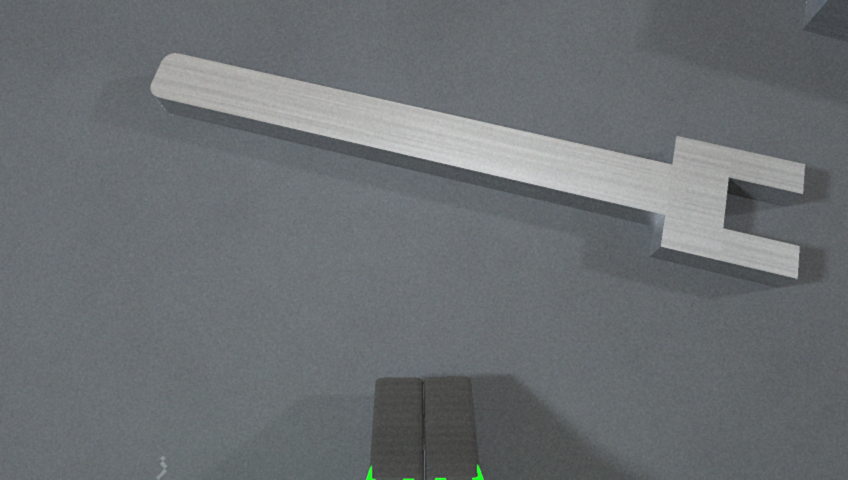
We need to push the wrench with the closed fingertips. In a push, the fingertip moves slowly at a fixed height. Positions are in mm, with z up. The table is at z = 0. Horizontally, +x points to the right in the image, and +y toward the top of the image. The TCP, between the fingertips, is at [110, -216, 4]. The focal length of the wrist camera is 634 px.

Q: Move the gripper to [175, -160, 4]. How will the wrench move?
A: It slides, and turns counterclockwise by about 15° (seen from above).

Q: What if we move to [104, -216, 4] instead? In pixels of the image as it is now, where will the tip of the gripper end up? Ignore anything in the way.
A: [397, 390]
